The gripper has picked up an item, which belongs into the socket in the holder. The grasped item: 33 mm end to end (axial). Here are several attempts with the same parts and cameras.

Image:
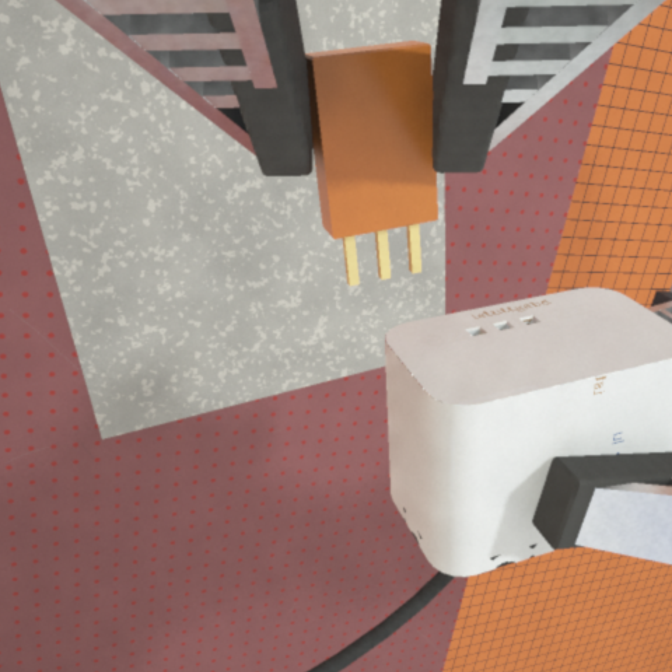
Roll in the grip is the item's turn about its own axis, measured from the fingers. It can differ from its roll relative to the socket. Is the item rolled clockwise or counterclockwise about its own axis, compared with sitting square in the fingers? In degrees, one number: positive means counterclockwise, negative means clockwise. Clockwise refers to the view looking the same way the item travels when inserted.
+18
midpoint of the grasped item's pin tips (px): (384, 277)
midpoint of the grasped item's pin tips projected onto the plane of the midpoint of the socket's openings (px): (387, 345)

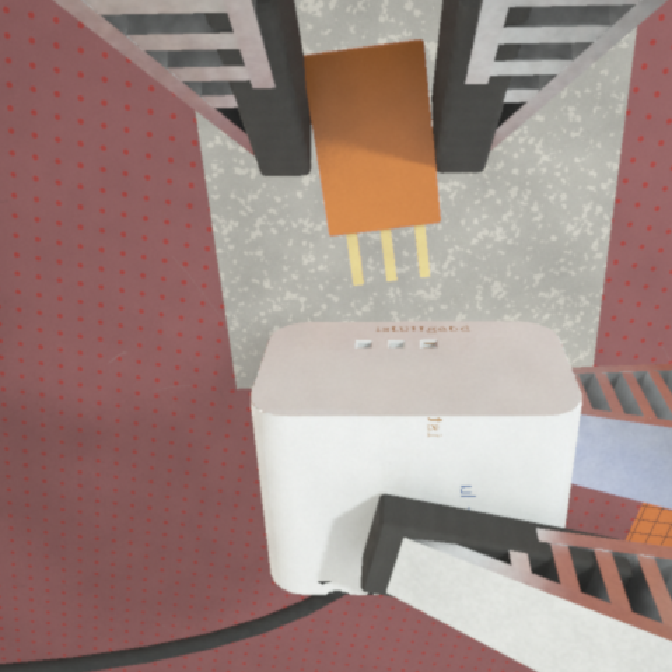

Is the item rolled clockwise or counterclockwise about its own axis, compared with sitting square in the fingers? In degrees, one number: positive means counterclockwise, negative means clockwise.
0
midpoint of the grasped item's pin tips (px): (391, 279)
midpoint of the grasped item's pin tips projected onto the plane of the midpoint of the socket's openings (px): (392, 337)

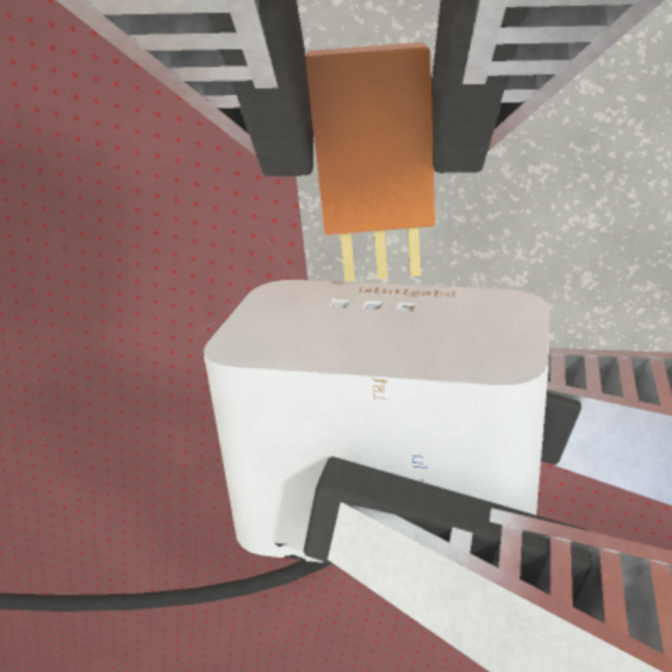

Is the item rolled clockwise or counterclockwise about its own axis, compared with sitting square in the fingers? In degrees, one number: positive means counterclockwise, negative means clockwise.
+3
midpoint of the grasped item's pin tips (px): (382, 276)
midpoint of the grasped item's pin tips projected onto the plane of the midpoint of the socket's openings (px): (383, 287)

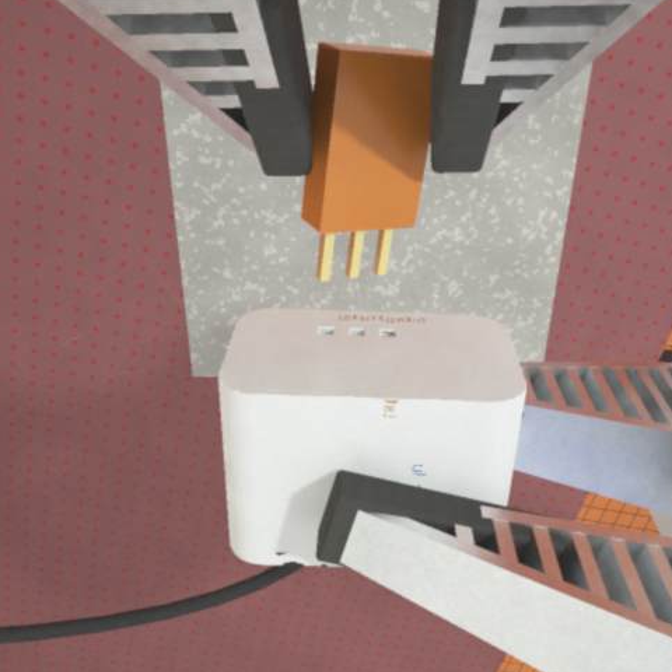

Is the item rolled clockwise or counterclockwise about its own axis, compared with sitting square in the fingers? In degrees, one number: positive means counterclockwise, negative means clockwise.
+31
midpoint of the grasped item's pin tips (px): (351, 275)
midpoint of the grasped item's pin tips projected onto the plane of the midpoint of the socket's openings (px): (349, 340)
